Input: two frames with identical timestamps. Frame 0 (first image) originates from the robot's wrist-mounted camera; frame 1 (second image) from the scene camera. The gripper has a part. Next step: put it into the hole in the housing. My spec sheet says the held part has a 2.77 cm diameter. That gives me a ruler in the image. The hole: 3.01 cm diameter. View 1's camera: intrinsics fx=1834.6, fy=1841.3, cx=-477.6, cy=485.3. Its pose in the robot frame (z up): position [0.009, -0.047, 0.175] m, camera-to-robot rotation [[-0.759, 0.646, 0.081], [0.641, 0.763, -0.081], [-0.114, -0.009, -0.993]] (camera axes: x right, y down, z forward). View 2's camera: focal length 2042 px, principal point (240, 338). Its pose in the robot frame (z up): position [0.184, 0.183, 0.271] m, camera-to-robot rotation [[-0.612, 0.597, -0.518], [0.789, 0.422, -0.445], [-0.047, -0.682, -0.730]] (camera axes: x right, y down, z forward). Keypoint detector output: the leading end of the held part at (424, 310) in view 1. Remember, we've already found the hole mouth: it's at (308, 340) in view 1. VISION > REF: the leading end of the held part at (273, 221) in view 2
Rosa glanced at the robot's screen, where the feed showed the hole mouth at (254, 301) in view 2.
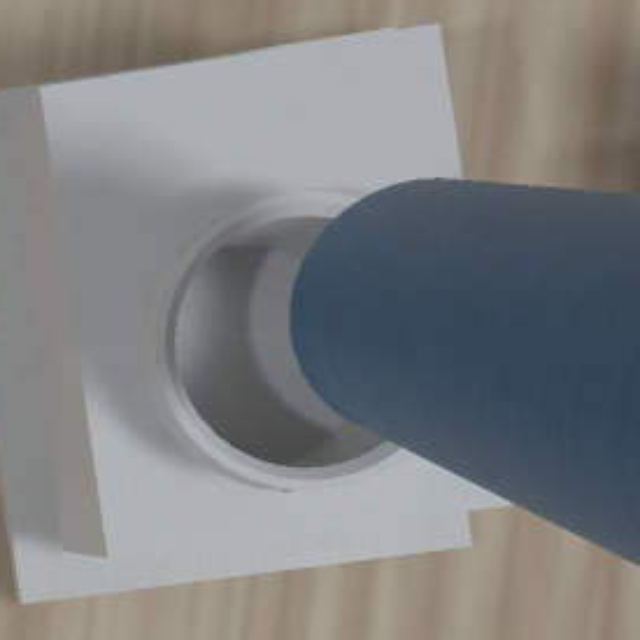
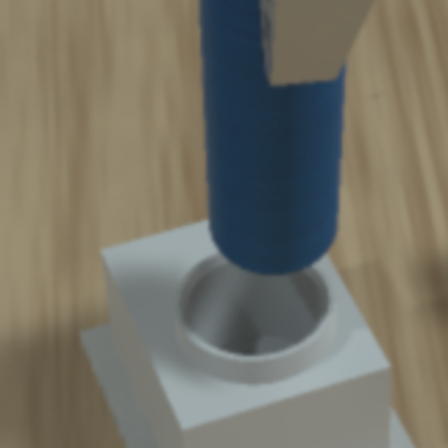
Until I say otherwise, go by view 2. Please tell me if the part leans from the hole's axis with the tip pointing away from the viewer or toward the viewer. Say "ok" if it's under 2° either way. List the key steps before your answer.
If it were straight, the part would be seen about 46° from end-on
It's seen about 35° from end-on
Its rear end leans 46 - 35 = 11° toward the viewer, so its tip points away from the viewer
Answer: Away

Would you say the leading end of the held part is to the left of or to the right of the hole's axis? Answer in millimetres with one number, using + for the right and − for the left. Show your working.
Tip at (273, 221), hole at (254, 301)
Gap along the axis ≈ 21.7 mm
Pushed straight in, it lands at (276, 292)
Its miss has a component of 22.9 px to the right
Scale that way ≈ 4.54 px/mm
Offset = 22.9 / 4.54 = 5.0 mm
Answer: 5.0

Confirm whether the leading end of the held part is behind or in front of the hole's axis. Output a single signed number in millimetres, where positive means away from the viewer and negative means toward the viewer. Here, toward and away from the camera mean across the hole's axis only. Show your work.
View 2: tip at (273, 221), hole at (254, 301)
View 1: tip at (424, 310), hole at (308, 340)
Let g be the gap along the axis, d the offset away from view 2's camera, and s the offset to the right in view 2
s ≈ 5.0 mm
In view 2 it looks 16.7 mm out along the axis: 0.7 g + 0.72 d - 0.01 s = 16.7
In view 1 it looks 0.2 mm across the axis (down is positive): -0.9 d + 0.44 s = 0.2
Solving: g = 21.6 mm, d = 2.2 mm
Answer: 2.2

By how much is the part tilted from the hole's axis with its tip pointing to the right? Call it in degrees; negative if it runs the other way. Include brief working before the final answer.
Tip at (273, 221)
30 mm back along its center line: (273, 135)
If it were straight, that would be at (268, 113)
The difference has a component of 4.1 px to the right
At about 4.97 px/mm, that's 4.1 / 4.97 = 0.8 mm
Its rear end leans asin(0.8 / 30) = 2° that way, so its tip points to the left
Answer: -2
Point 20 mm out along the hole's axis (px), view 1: (366, 324)
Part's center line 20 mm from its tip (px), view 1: (499, 330)
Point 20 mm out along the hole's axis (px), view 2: (250, 235)
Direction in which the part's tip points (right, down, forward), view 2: [0.01, 0.52, 0.85]
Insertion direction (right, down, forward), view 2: [0.05, 0.68, 0.73]
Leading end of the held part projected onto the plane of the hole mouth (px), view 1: (356, 329)
